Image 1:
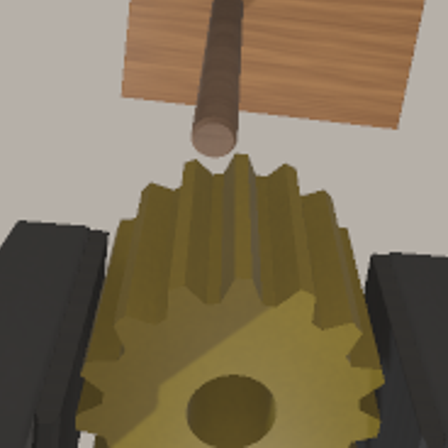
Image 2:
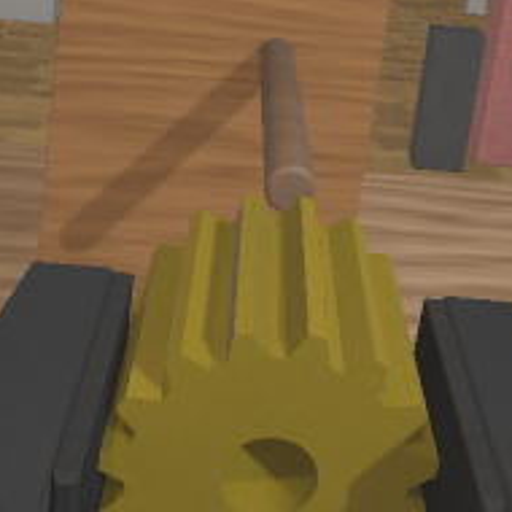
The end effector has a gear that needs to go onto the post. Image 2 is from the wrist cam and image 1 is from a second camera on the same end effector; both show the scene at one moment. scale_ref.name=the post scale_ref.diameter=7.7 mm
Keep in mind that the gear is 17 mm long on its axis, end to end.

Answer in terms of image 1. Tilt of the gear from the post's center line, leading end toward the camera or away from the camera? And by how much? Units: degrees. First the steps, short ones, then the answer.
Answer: Leading end at (232, 261)
10 mm back along its center line: (232, 342)
If it were straight, that would be at (228, 345)
The difference has a component of 3.2 px toward the camera
At about 7.34 px/mm, that's 3.2 / 7.34 = 0.4 mm
Its rear end leans asin(0.4 / 10) = 2° that way, so its leading end points away from the camera
=> 2° away
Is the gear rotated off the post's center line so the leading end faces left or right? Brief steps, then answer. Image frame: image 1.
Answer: Leading end at (232, 261)
10 mm back along its center line: (232, 342)
If it were straight, that would be at (228, 345)
The difference has a component of 3.1 px right
At about 9.2 px/mm, that's 3.1 / 9.2 = 0.3 mm
Its rear end leans asin(0.3 / 10) = 2° that way, so its leading end points left
=> left
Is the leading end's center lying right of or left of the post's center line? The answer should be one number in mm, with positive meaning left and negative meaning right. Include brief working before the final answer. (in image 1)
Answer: Leading end at (232, 261), post at (214, 140)
Gap along the axis ≈ 21.1 mm
Pushed straight on, it lands at (237, 142)
Its miss has a component of 23.5 px right
Scale that way ≈ 6.14 px/mm
Offset = 23.5 / 6.14 = 3.8 mm
=> -3.8
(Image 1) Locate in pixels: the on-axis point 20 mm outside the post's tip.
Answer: (202, 250)
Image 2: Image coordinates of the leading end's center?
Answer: (269, 311)
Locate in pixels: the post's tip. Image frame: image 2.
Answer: (290, 191)
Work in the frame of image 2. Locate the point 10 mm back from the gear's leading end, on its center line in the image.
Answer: (268, 401)
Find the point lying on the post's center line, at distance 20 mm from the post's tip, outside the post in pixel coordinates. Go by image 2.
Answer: (301, 304)
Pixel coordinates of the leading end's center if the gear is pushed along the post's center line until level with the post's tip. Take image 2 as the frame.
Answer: (264, 190)
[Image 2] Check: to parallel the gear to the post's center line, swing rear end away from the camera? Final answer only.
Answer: no
